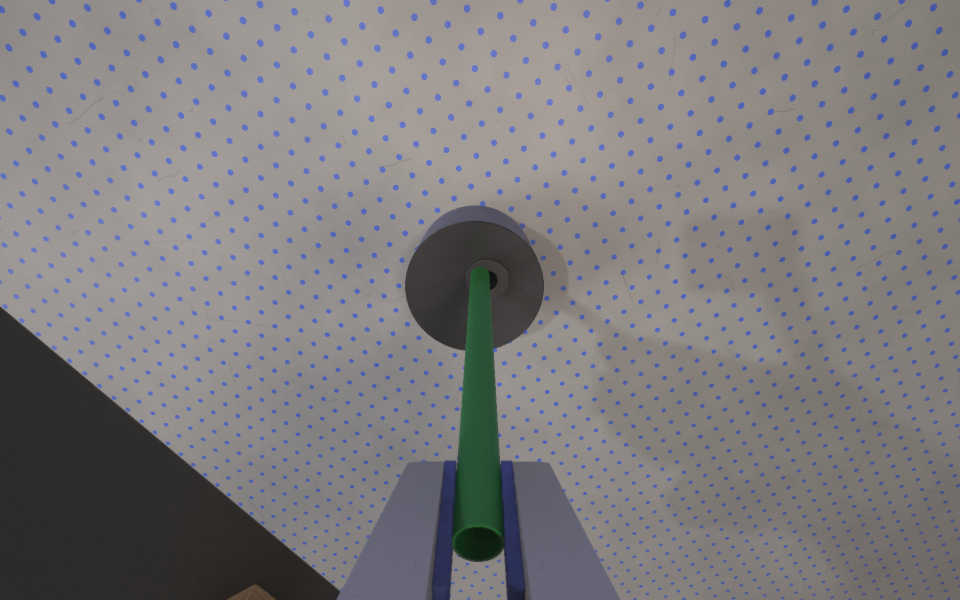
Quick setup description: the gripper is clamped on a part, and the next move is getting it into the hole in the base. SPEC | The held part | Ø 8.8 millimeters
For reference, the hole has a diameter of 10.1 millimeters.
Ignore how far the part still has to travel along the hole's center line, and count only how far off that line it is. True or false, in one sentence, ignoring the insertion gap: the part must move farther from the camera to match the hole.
True, it must move farther from the camera.
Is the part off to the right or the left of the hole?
It's off to the left.
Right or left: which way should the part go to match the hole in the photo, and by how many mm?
Right, 3.4 mm
